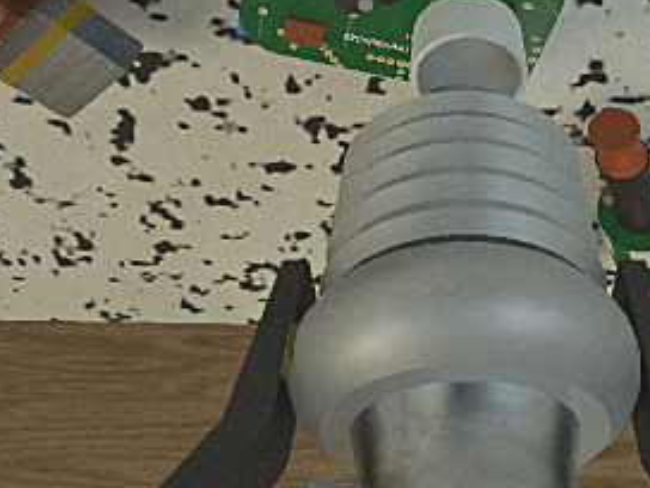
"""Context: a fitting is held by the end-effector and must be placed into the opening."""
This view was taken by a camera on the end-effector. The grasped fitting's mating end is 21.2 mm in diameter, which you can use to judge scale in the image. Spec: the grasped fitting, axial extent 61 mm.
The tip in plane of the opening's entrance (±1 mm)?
No

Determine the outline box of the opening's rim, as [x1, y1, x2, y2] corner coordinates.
[417, 39, 520, 115]

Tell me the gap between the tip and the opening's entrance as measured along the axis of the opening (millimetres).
11.2

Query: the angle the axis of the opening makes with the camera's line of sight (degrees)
44

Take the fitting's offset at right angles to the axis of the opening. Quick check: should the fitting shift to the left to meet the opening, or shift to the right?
It should shift to the right.

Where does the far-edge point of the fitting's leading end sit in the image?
[461, 153]

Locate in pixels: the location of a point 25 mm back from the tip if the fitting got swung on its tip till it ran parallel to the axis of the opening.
[462, 239]

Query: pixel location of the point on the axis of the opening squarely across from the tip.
[470, 118]

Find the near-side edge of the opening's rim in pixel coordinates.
[467, 38]

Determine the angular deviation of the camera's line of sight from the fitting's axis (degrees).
48

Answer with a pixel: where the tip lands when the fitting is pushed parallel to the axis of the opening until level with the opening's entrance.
[459, 80]

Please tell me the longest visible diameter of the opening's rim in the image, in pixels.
103

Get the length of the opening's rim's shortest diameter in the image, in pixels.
77

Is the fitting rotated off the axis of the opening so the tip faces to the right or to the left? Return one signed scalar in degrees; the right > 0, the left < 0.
0

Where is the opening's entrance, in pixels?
[468, 79]

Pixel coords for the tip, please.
[460, 120]

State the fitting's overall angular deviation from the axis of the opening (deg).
0
